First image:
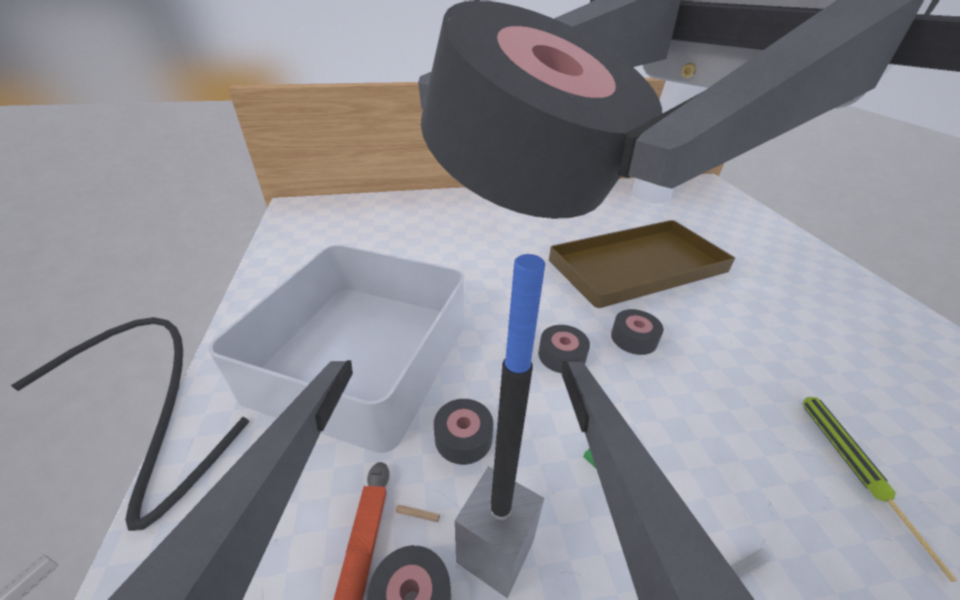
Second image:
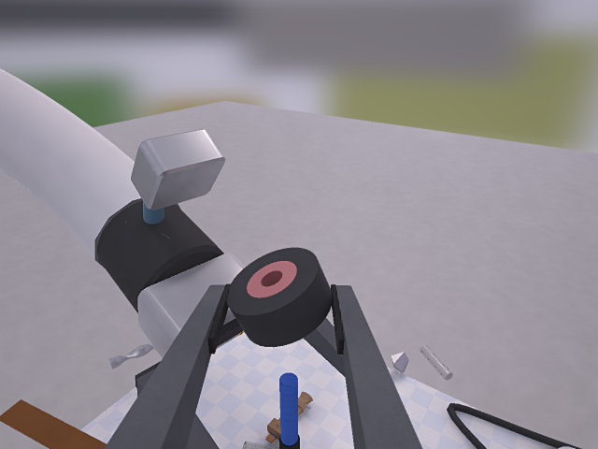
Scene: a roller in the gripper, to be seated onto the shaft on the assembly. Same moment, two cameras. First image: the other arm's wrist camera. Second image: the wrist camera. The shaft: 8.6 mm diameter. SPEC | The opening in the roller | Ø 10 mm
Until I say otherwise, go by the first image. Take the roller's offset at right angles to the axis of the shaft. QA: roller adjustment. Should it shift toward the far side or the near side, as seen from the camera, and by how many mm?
Far side, 7 mm
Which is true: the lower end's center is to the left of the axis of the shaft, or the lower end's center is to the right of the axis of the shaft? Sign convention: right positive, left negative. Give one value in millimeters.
-6
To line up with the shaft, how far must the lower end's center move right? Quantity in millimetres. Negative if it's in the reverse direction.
+6
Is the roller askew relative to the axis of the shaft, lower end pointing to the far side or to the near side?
far side
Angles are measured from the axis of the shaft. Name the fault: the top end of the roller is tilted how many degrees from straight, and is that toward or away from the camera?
11.6 degrees toward the camera
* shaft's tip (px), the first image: (529, 260)
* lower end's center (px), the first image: (517, 150)
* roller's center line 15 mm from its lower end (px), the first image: (548, 81)
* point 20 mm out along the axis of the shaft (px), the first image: (538, 191)
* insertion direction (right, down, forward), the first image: [-0.02, 0.78, 0.63]
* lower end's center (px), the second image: (288, 310)
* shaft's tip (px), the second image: (288, 379)
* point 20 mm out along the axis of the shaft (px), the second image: (288, 345)
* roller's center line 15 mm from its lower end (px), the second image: (275, 285)
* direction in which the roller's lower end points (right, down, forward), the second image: [0.37, 0.81, 0.46]
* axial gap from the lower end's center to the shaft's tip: 32 mm
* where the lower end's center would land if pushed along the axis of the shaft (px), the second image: (289, 363)
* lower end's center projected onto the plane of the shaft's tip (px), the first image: (507, 274)
